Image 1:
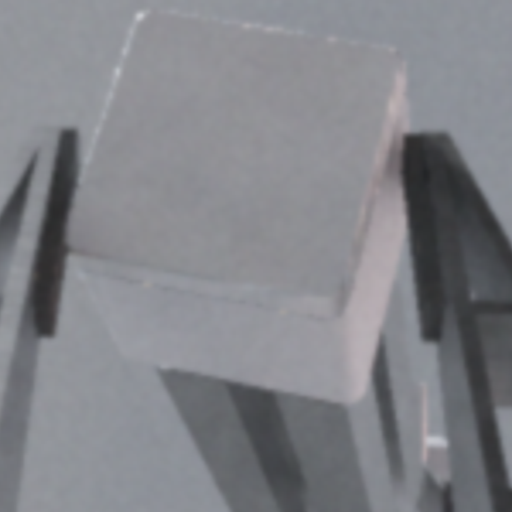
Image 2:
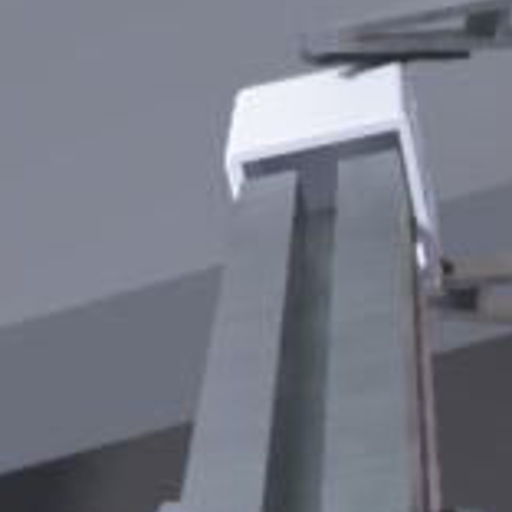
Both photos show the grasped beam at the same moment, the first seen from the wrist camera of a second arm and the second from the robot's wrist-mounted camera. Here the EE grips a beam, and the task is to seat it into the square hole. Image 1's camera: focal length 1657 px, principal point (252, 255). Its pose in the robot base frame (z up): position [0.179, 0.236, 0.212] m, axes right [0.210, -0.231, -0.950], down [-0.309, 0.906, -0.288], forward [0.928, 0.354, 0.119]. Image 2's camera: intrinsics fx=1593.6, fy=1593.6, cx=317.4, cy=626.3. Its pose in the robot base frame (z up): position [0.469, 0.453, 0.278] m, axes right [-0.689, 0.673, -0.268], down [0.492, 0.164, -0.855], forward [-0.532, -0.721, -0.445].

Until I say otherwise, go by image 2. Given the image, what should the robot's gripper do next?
It's lined up and straight, so push it straight in.
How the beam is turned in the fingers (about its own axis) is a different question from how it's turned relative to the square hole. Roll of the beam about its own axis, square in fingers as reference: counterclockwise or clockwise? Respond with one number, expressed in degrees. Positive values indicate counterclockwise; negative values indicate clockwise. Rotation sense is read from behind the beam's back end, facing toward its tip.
14
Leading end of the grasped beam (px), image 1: (274, 295)
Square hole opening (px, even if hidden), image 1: (268, 268)
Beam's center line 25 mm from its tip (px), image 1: (300, 380)
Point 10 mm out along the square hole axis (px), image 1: (280, 308)
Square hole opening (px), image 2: (336, 221)
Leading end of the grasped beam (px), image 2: (335, 240)
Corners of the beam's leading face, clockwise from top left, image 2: (240, 181), (397, 149), (426, 296), (277, 325)
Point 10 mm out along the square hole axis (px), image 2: (335, 252)
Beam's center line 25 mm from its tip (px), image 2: (331, 325)
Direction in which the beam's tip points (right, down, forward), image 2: [0.03, -0.59, 0.81]
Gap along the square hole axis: 7 mm
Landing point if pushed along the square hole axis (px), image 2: (335, 220)
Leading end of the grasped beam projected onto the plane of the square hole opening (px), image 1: (266, 268)
